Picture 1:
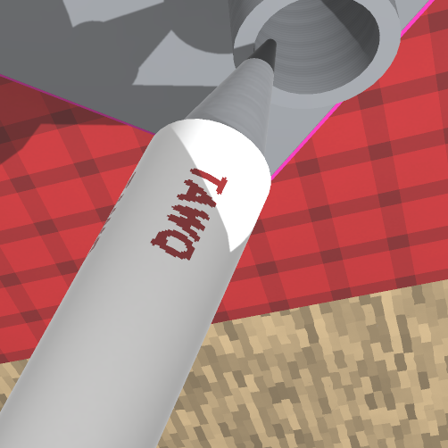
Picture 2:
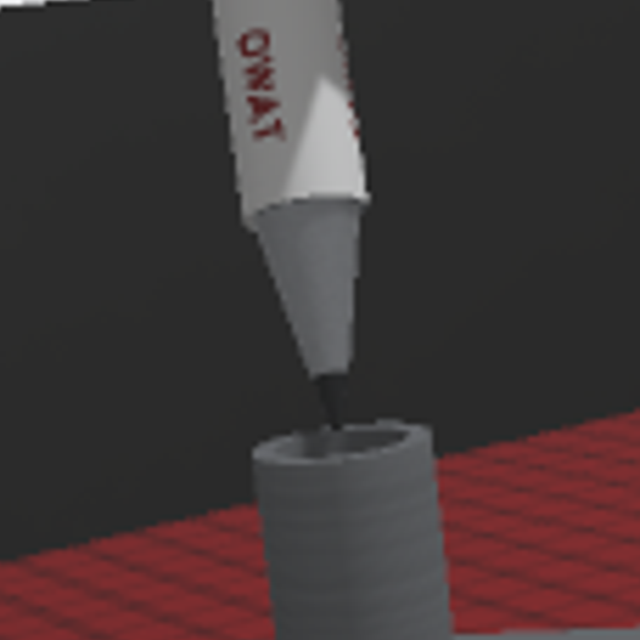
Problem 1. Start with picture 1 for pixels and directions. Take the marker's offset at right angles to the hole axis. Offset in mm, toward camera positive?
2.7 mm
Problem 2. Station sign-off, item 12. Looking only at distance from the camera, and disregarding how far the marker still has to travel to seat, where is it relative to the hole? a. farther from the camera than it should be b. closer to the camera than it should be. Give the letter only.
b
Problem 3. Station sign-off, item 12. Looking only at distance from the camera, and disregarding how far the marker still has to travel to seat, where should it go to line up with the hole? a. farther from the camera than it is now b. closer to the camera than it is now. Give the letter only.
a
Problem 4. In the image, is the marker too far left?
Yes
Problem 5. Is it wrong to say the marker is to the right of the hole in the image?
Yes
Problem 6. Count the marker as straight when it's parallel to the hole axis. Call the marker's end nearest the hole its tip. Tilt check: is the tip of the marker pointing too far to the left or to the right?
right
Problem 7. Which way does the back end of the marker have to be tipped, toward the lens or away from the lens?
Away from the lens
